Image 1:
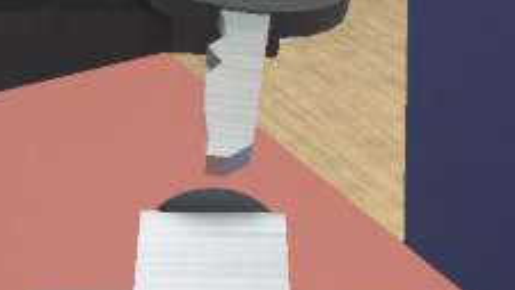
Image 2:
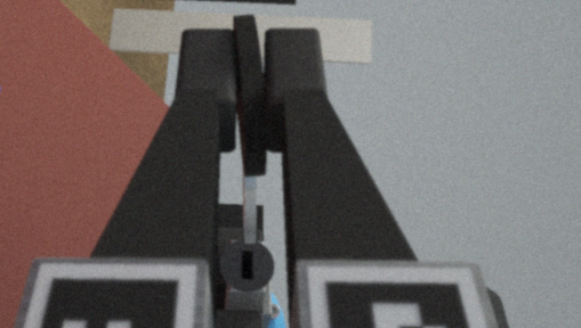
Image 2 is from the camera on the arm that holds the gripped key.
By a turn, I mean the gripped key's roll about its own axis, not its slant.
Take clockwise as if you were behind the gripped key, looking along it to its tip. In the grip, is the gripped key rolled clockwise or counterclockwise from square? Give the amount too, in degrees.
5° counterclockwise
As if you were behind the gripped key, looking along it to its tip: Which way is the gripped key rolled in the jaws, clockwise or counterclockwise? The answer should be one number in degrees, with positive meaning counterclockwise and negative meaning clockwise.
5
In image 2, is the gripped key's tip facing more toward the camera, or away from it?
away
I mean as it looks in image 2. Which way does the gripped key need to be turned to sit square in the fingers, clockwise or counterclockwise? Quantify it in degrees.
5° clockwise
